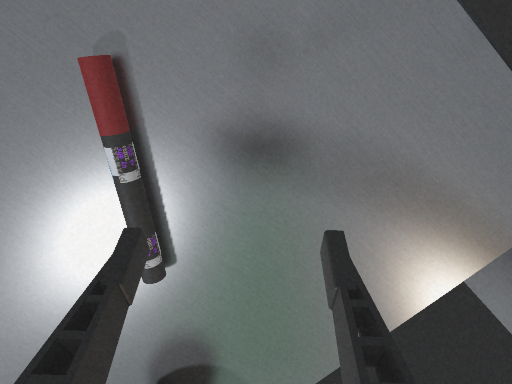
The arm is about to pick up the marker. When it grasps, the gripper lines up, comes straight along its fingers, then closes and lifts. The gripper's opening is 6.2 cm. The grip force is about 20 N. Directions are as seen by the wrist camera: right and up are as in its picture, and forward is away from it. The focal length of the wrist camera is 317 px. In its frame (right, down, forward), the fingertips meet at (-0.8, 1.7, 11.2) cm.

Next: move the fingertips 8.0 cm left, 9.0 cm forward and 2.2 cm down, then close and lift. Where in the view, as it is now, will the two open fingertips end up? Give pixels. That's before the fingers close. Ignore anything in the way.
(69, 252) and (166, 254)

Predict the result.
A finger catches its edge, and pushes it aside.

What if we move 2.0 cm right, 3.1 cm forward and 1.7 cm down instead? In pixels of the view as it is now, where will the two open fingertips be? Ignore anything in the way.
(213, 265) and (351, 268)

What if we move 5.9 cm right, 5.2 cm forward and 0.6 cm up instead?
(295, 212) and (415, 214)
